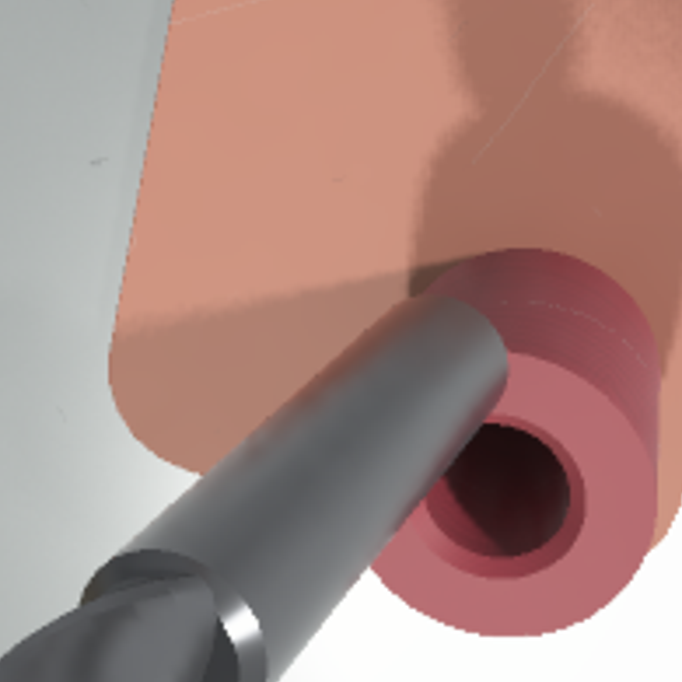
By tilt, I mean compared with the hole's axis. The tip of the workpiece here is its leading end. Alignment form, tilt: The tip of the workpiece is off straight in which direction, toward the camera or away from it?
The tip is off straight by 2.4° toward the camera.
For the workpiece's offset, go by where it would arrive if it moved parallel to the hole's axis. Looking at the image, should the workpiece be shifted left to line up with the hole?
No
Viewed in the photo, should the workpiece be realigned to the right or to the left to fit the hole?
Right
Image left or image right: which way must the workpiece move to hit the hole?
Image right
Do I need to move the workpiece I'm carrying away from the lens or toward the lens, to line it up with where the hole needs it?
I need to move it away from the lens.
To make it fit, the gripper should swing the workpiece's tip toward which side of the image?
Left
